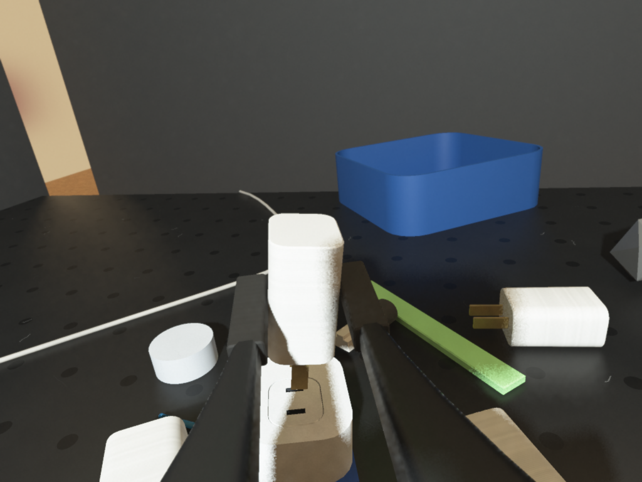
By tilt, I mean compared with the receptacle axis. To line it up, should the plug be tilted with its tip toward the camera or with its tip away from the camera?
Tilt it 2° with its tip toward the camera.
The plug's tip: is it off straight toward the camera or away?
Away, by 2°.
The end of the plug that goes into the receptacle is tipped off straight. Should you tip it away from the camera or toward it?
toward
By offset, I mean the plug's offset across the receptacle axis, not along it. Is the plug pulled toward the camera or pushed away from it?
pulled
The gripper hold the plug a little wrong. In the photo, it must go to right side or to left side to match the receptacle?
Left side
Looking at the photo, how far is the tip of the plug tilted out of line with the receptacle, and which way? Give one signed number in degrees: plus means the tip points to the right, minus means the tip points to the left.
-5°
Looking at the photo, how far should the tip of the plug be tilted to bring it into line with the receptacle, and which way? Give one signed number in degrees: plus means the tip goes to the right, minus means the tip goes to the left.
5°
